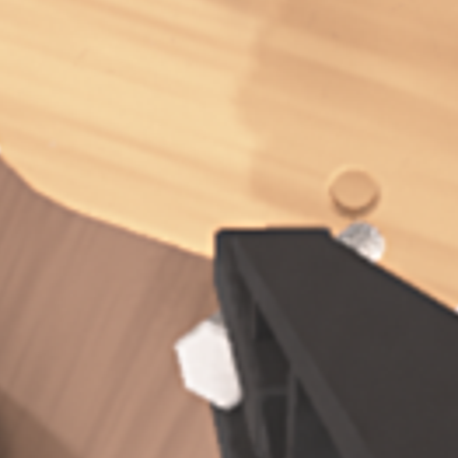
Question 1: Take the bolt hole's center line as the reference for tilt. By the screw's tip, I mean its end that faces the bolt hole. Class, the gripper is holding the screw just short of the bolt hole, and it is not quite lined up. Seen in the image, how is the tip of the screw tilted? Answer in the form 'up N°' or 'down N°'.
up 5°
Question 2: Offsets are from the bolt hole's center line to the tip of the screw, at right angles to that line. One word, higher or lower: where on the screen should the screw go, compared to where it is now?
higher
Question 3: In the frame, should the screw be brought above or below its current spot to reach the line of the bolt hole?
Above
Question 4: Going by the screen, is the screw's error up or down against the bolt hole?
The error is down on the screen.
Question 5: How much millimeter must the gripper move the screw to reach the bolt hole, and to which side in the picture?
2 mm to the left
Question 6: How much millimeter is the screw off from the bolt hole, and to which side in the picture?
2 mm to the right
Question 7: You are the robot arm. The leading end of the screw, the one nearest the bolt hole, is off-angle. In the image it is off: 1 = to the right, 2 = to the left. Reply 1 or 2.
1
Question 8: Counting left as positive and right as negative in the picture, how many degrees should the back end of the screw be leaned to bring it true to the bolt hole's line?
-20°
